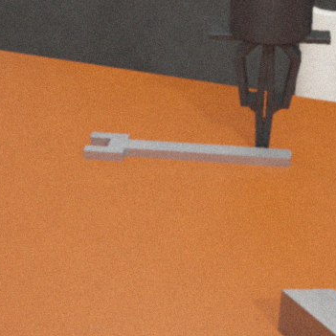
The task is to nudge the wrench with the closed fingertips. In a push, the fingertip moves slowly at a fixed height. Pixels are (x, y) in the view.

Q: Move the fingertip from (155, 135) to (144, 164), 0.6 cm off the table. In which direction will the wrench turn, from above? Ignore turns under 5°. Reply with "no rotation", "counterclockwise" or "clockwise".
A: counterclockwise
